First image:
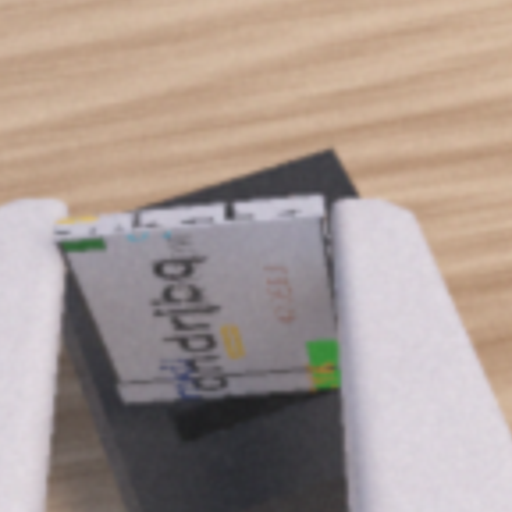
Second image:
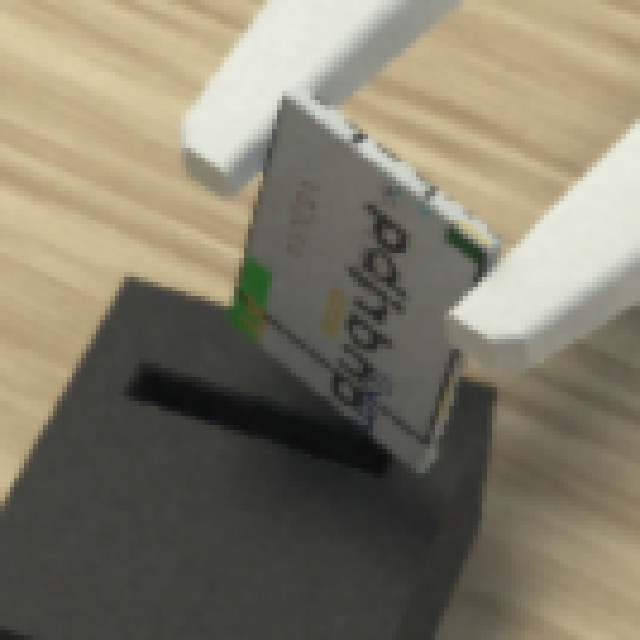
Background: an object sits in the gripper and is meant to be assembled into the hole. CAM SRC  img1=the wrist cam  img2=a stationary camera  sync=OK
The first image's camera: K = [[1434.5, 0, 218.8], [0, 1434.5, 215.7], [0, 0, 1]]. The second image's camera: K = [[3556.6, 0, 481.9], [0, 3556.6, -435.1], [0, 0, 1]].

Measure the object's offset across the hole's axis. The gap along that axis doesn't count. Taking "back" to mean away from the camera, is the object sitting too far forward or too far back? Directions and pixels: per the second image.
too far forward
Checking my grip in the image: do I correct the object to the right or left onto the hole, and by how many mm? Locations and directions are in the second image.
Left, 6.1 mm
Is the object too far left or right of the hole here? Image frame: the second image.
right
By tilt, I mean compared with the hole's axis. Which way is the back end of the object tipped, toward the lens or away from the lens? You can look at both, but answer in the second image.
Toward the lens
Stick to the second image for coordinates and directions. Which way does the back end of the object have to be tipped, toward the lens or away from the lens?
Away from the lens
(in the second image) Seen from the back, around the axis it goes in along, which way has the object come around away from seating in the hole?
Clockwise
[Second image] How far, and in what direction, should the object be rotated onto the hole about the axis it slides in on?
20 degrees counterclockwise
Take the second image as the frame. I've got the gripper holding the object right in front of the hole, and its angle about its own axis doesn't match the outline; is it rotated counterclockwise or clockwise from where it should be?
It's rotated 20° clockwise from where it should be.
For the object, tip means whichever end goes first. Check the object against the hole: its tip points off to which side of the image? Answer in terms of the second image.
Left
